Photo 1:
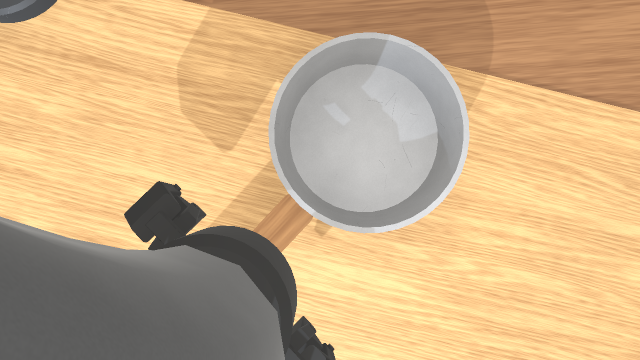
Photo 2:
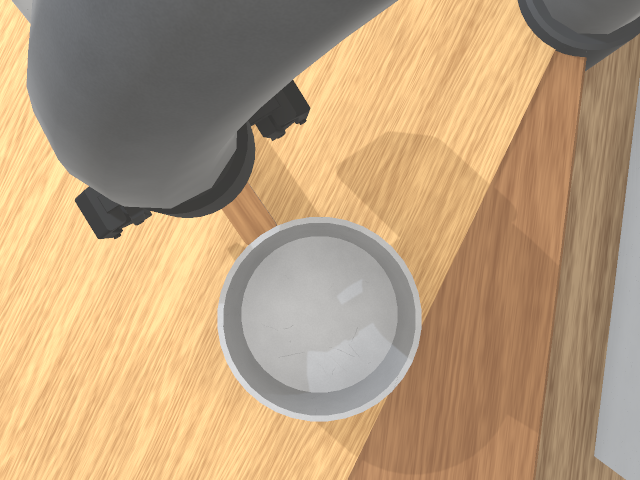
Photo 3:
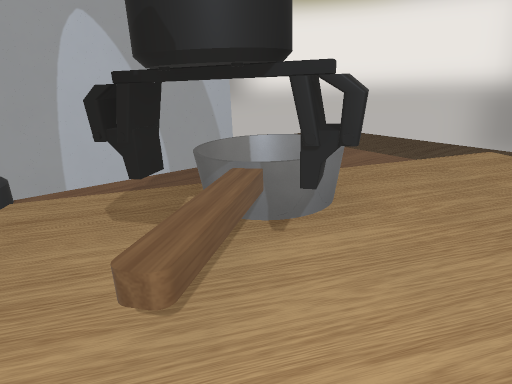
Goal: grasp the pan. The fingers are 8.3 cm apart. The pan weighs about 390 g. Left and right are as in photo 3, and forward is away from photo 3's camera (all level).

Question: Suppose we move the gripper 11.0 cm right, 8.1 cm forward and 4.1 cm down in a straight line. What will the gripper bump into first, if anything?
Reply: The pan
